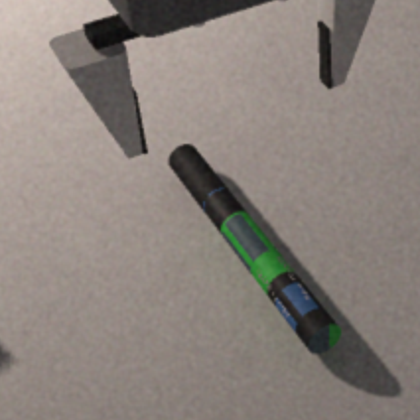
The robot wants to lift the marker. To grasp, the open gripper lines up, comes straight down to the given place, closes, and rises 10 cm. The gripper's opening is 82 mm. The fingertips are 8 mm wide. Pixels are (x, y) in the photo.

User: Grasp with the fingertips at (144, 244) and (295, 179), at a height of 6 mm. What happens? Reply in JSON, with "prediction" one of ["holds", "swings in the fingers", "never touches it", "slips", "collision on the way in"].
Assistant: {"prediction": "holds"}
